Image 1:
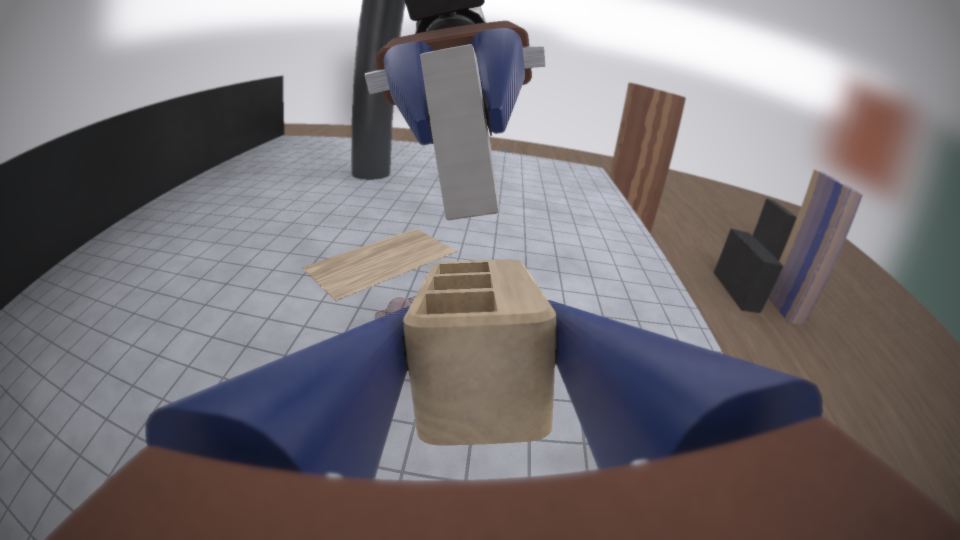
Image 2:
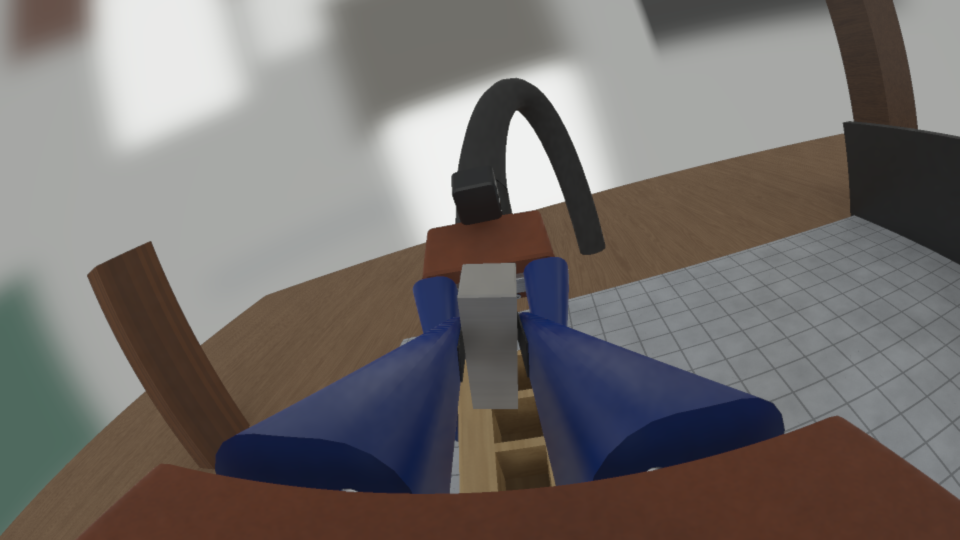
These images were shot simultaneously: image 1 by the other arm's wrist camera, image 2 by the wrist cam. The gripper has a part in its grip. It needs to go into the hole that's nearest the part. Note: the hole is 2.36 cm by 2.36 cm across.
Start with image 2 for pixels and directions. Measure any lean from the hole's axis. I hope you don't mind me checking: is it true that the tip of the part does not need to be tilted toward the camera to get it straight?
Yes

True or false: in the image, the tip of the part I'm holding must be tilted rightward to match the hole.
True

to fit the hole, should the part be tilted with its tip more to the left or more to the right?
right

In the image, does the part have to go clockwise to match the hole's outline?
No.

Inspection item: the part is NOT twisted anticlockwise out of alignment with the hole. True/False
True

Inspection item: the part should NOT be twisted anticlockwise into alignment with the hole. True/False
False

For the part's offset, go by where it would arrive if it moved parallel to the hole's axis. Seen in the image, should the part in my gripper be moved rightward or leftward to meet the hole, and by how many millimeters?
Rightward, 6.2 mm

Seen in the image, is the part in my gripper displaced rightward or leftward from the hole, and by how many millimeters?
Leftward, 6.2 mm

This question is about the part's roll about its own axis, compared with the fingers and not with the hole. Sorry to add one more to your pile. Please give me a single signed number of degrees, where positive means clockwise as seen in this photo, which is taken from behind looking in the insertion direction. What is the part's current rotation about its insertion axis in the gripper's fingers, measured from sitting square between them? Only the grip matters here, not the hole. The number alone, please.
5

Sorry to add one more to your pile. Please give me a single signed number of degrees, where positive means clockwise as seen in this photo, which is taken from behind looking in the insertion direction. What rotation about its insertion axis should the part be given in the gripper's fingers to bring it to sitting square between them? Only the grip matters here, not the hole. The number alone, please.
-5

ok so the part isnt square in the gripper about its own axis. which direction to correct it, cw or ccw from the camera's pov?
ccw
